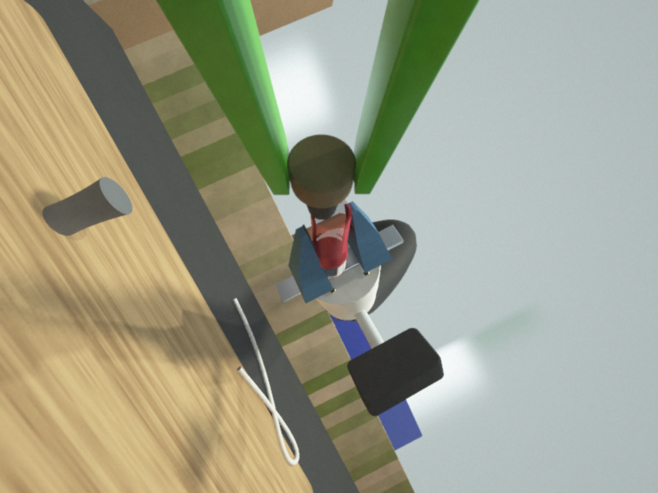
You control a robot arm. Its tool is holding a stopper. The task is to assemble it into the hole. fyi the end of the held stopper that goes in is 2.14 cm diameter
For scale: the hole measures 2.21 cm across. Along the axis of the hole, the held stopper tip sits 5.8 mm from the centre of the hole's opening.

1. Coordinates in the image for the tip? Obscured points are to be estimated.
x=322, y=207
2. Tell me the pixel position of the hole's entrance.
x=330, y=211
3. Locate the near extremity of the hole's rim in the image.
x=330, y=227
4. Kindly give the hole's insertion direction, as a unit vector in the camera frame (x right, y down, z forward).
[-0.01, 0.43, 0.90]
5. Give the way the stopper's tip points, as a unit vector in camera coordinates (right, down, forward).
[-0.02, 0.31, 0.95]
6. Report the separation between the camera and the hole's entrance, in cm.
17.0 cm
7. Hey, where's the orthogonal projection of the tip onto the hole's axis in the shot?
x=331, y=206
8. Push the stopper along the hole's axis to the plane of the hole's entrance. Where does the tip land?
x=322, y=212
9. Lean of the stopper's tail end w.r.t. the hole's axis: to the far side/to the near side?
near side
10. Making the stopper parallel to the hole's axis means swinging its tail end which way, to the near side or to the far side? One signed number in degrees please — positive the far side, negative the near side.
7.3
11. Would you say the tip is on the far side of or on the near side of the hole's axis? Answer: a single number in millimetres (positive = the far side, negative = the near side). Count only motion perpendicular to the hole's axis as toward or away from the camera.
-0.7
